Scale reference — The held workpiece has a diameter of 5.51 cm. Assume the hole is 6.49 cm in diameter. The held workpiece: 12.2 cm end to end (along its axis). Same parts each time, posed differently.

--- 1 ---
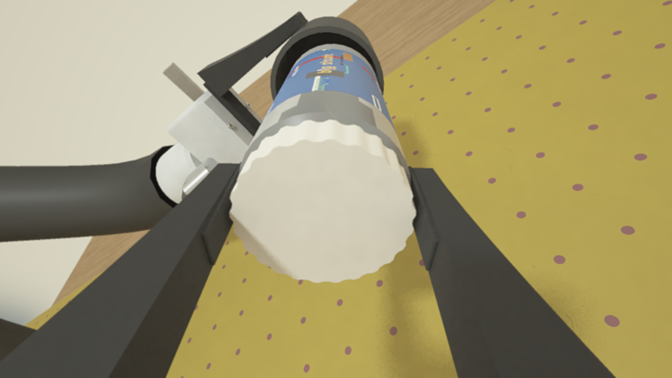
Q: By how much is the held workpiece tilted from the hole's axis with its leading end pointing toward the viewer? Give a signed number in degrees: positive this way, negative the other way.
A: 0
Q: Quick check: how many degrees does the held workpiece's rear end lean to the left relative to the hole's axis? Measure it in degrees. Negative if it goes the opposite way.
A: 0
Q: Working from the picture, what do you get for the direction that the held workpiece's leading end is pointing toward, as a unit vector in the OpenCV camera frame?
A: [0.01, -0.57, 0.82]
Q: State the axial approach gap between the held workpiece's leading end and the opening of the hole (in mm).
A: 5

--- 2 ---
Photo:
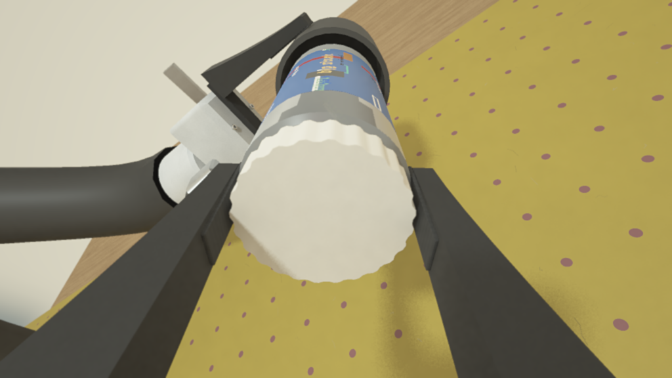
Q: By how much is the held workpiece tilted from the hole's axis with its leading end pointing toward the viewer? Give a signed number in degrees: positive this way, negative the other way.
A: 0
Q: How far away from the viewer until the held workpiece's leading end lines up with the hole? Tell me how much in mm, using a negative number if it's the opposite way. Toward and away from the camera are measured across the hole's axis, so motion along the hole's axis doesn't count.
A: 0
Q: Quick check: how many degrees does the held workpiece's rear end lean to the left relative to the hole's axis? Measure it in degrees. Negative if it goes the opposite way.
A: 0
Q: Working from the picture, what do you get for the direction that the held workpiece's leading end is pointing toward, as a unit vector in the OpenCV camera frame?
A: [0.01, -0.57, 0.82]
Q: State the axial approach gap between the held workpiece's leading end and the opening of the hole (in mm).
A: 3
